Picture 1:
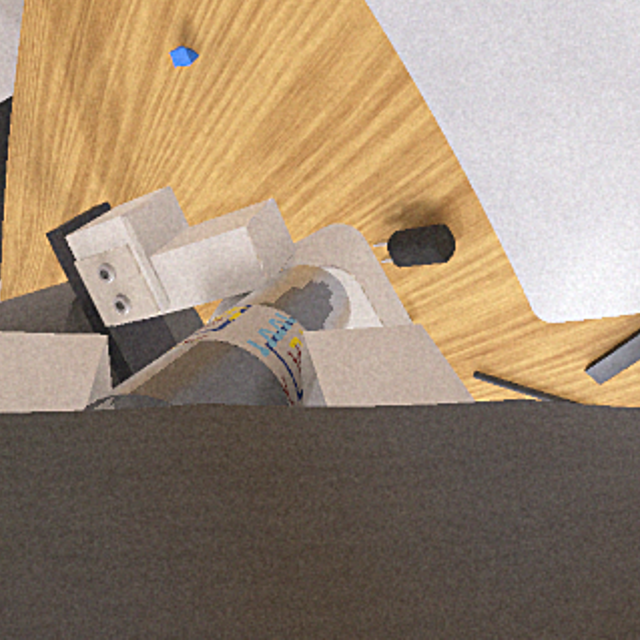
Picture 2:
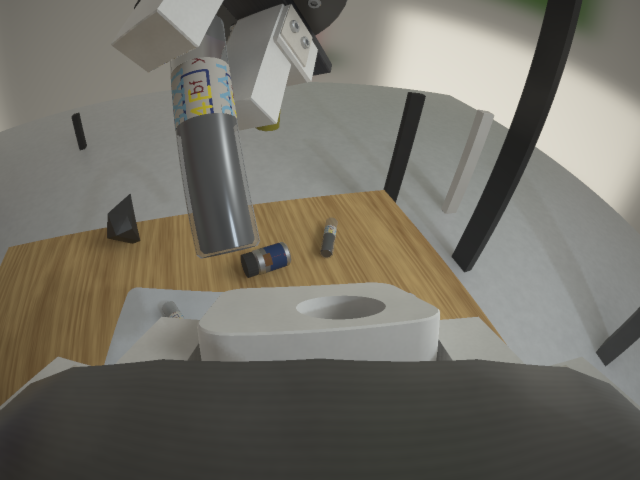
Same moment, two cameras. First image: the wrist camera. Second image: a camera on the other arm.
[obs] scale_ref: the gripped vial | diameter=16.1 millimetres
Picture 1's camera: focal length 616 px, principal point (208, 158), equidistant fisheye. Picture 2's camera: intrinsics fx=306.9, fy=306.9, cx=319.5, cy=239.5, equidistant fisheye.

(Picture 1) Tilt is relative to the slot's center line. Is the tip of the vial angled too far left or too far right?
Too far right
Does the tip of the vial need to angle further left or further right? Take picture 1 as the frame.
Further left
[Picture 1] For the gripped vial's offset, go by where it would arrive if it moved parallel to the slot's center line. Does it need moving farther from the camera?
Yes.
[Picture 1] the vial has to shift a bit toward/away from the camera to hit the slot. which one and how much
away, 27.8 mm
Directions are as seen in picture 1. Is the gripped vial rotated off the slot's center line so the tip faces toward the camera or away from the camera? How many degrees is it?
away, 8.4°
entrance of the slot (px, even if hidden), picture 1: (307, 410)
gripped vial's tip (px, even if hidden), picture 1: (306, 308)
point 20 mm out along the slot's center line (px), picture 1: (293, 467)
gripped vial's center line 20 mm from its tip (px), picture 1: (279, 339)
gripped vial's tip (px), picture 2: (229, 251)
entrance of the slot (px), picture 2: (340, 305)
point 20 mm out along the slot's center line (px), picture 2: (339, 206)
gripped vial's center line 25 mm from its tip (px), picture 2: (210, 152)
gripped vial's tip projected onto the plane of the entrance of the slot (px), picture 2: (231, 294)
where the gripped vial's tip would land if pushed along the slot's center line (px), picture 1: (312, 287)
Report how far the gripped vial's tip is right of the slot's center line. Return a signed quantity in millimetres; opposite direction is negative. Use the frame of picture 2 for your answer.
-24.2
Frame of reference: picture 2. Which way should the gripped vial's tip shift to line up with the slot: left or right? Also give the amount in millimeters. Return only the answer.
right, 24.2 mm
